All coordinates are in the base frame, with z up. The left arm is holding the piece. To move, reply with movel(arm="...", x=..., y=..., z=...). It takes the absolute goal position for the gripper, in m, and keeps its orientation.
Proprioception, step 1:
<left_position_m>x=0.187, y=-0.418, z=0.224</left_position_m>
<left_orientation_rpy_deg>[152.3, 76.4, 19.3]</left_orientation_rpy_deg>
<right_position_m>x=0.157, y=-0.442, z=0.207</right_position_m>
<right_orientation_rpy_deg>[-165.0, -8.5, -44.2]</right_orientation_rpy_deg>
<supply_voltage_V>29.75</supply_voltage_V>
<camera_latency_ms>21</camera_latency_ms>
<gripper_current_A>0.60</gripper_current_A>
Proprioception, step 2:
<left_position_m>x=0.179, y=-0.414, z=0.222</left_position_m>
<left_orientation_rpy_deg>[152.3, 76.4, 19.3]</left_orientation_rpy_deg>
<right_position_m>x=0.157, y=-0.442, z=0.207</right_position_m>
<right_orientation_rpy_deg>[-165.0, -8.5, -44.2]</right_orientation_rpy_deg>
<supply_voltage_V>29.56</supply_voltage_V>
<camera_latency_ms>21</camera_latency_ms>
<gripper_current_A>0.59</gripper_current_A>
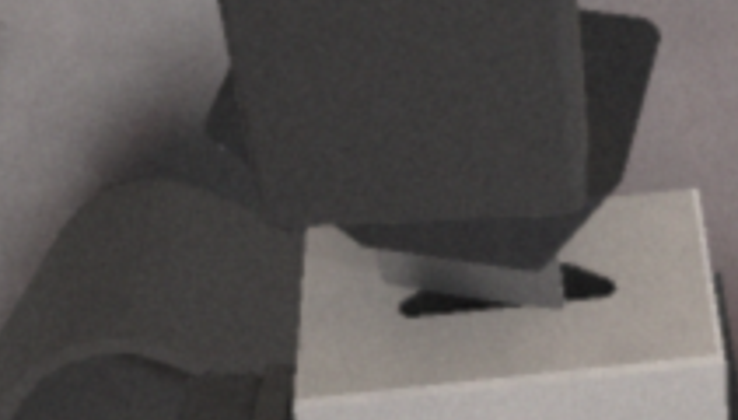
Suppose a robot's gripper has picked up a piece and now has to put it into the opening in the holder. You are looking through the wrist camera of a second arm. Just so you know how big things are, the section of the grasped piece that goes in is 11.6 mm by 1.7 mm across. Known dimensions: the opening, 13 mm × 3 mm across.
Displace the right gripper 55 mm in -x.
movel(arm="right", x=0.102, y=-0.442, z=0.207)
